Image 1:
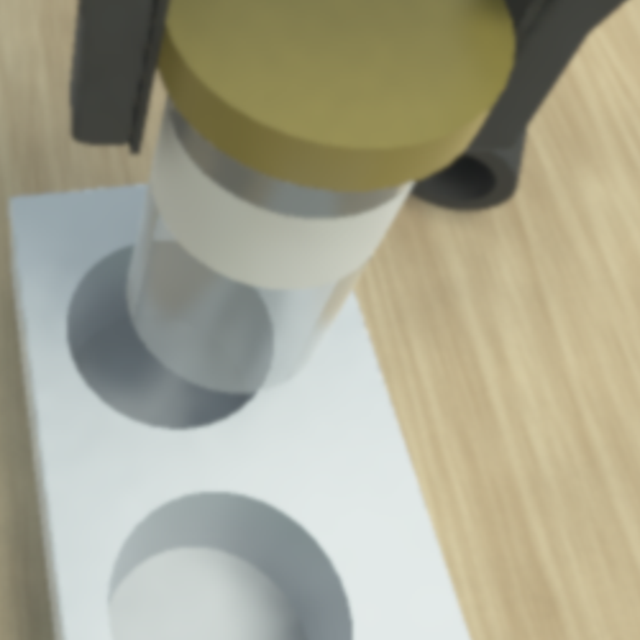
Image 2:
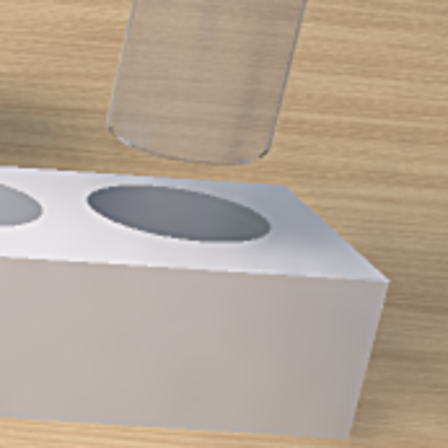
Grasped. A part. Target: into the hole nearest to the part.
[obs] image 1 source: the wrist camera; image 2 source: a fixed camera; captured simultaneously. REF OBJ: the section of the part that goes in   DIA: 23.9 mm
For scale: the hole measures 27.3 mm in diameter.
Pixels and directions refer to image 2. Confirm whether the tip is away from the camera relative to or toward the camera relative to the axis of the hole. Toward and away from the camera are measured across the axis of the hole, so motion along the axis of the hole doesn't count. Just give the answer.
Toward
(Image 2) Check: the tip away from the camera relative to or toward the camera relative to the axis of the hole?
Toward
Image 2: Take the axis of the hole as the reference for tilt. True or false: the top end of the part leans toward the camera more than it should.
True
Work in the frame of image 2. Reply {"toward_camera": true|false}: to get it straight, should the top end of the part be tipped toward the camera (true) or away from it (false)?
{"toward_camera": false}
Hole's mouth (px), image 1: (169, 329)
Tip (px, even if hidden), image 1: (224, 302)
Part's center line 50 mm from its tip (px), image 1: (326, 30)
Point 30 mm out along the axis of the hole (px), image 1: (193, 208)
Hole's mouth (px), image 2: (178, 213)
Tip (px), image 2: (186, 140)
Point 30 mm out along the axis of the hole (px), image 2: (222, 15)
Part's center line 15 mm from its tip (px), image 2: (210, 41)
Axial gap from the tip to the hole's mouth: 12.5 mm
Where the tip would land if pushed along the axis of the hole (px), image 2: (168, 222)
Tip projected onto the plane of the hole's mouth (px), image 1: (211, 347)
